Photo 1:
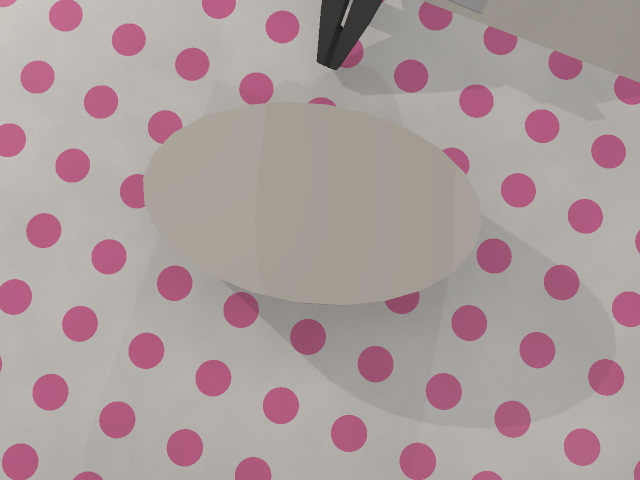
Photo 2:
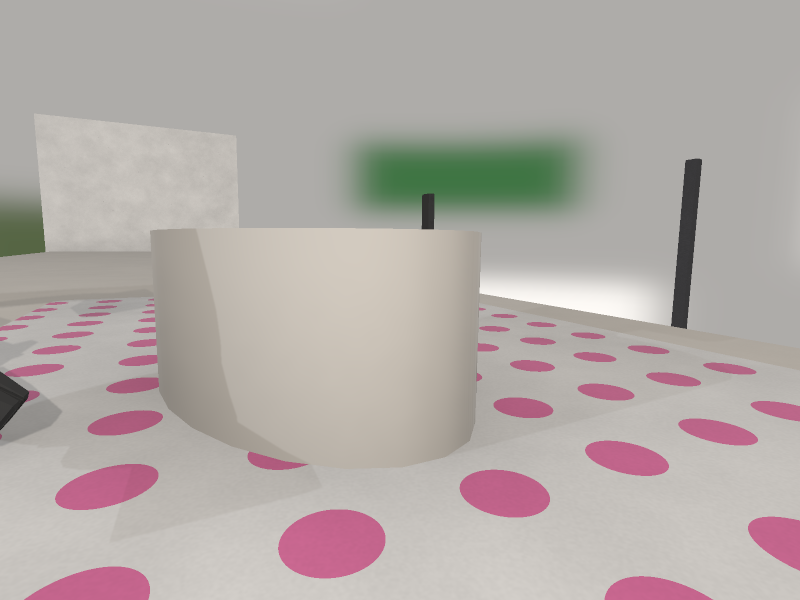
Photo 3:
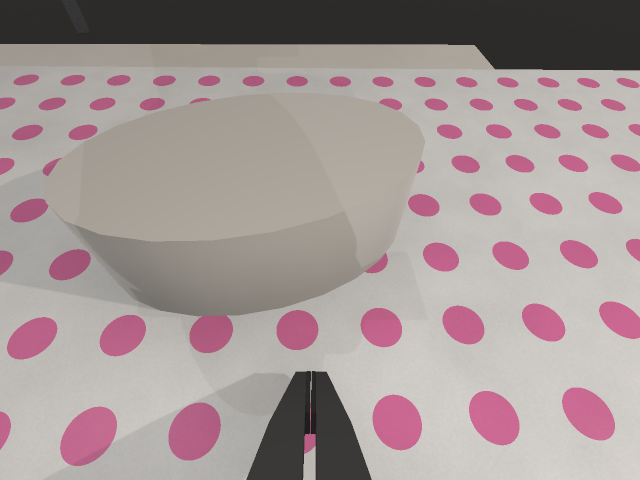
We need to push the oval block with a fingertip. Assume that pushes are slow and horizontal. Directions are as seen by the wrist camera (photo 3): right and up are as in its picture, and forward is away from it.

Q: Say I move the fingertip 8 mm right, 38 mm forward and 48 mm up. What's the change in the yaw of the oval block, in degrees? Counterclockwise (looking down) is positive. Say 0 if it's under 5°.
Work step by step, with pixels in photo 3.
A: The push goes from (311, 381) to (332, 229).
In photo 3, it goes mostly up.
The center of mass is at (259, 198). Projected to the push's height, it's at (264, 225).
The push's line passes right of the center of mass.
Pushing up, right of the center of mass, turns it counterclockwise.
Answer: 24

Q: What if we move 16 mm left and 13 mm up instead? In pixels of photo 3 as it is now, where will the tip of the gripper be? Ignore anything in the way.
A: (259, 339)
